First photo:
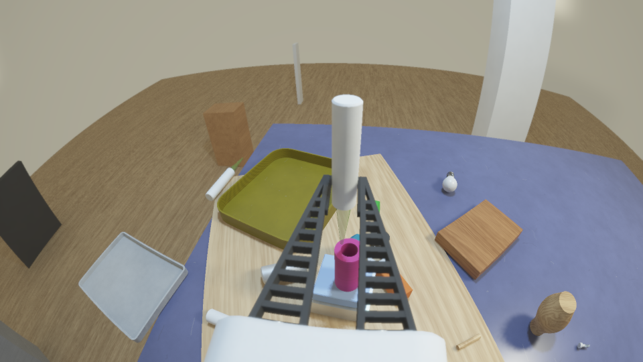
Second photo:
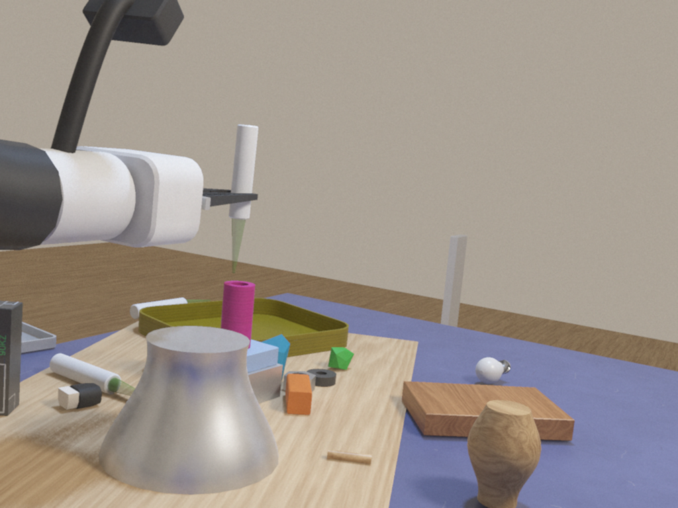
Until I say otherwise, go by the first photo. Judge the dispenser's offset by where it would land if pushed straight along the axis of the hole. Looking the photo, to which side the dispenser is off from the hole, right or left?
Left

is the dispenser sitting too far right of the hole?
no
